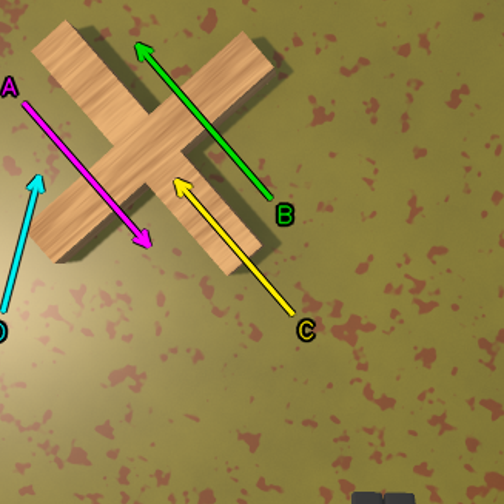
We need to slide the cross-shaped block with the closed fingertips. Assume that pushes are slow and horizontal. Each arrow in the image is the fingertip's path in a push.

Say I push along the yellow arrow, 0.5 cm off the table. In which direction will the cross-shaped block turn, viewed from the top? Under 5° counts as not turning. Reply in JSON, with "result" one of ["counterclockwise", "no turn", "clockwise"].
{"result": "no turn"}
